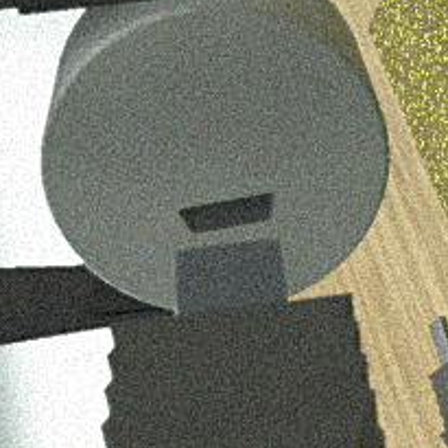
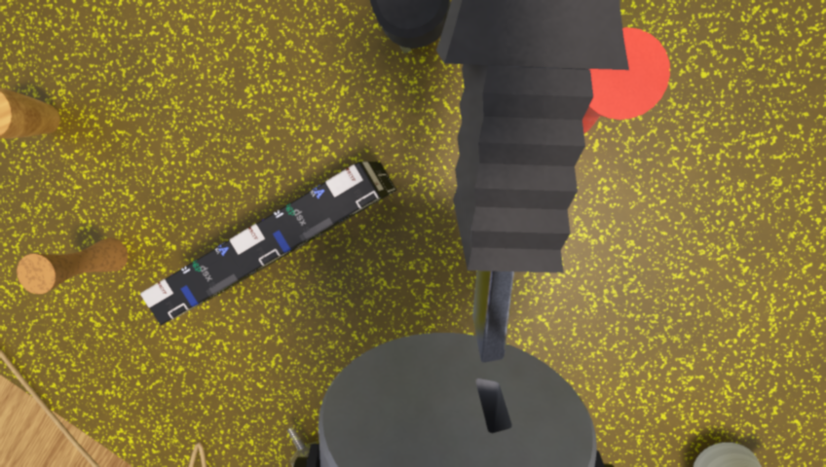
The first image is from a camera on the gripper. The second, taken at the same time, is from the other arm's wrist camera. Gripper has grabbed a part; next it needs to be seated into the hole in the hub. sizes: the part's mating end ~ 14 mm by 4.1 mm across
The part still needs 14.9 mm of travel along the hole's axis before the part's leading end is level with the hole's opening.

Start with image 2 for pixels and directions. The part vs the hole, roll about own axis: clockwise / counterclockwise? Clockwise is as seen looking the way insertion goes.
clockwise
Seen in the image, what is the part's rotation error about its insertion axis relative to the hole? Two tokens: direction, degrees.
clockwise 3
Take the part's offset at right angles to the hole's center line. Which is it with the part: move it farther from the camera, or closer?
Move it farther from the camera, 1.0 mm.
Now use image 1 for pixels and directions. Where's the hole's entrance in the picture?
(230, 213)
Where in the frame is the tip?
(229, 256)
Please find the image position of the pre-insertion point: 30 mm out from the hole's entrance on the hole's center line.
(240, 339)
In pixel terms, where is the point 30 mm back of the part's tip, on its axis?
(240, 405)
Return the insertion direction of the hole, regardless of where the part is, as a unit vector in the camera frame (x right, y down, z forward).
[-0.02, -0.48, 0.88]
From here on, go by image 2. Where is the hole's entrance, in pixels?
(493, 403)
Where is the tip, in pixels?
(487, 339)
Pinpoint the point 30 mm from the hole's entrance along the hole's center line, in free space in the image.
(510, 261)
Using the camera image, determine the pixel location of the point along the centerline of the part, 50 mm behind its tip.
(521, 33)
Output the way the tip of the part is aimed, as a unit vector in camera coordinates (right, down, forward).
[-0.04, 0.91, 0.40]
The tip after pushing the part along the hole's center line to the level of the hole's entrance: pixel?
(480, 405)
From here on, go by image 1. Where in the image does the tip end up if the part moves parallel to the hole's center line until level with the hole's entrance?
(224, 199)
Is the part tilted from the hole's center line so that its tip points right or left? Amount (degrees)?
0°
